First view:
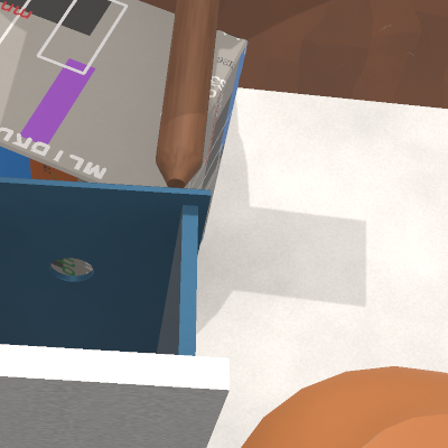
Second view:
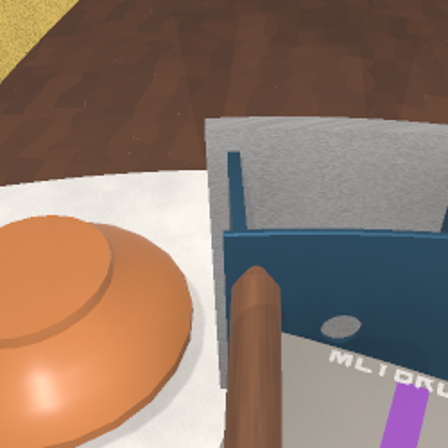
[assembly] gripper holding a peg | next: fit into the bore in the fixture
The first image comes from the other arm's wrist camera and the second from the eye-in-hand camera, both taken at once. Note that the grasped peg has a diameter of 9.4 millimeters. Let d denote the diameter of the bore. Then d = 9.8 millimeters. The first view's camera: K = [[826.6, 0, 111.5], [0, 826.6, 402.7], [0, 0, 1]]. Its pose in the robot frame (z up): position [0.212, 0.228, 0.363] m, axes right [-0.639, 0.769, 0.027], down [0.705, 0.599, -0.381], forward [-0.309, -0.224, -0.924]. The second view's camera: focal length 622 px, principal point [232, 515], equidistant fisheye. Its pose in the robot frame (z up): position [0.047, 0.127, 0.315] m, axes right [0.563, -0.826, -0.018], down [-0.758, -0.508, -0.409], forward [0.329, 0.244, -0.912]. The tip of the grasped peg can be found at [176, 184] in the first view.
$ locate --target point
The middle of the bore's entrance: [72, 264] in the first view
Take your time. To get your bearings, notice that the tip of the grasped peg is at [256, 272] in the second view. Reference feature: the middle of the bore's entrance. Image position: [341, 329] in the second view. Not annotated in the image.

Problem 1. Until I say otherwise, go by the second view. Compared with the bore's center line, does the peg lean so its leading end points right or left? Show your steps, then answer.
Leading end at [256, 272]
30 mm back along its center line: [254, 396]
If it were straight, that would be at [267, 395]
The difference has a component of 13.1 px left
At about 5.94 px/mm, that's 13.1 / 5.94 = 2.2 mm
Its back end leans asin(2.2 / 30) = 4° that way, so its leading end points right
Answer: Right
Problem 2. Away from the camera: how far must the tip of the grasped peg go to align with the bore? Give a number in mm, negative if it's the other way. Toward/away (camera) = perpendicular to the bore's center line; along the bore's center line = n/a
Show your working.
The second view: leading end at [256, 272], bore at [341, 329]
The first view: leading end at [176, 184], bore at [72, 264]
Let g be the gap along the axis, d the offset away from the second view's camera, and s the offset to the right in the second view
s ≈ -16.2 mm
In the second view it looks -14.2 mm out along the axis: 0.76 g + 0.64 d + 0.05 s = -14.2
In the first view it looks 17.3 mm out along the axis: 0.85 g - 0.52 d + 0.06 s = 17.3
Solving: g = 5.0 mm, d = -26.9 mm
Answer: 26.9
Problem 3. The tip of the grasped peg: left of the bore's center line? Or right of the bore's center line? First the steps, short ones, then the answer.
Leading end at [256, 272], bore at [341, 329]
Gap along the axis ≈ 4.9 mm
Pushed straight in, it lands at [254, 256]
Its miss has a component of 74.6 px left
Scale that way ≈ 4.62 px/mm
Offset = 74.6 / 4.62 = 16.1 mm
Answer: Left
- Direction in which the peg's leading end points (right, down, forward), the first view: [-0.13, 0.91, -0.38]
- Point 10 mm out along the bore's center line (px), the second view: [347, 363]
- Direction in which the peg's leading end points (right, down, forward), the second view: [0.03, -0.91, 0.41]
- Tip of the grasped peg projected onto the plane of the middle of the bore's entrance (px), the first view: [175, 205]
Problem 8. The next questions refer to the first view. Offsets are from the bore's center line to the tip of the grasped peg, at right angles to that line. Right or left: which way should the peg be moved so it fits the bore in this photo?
left
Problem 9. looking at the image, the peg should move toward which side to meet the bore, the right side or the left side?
the left side
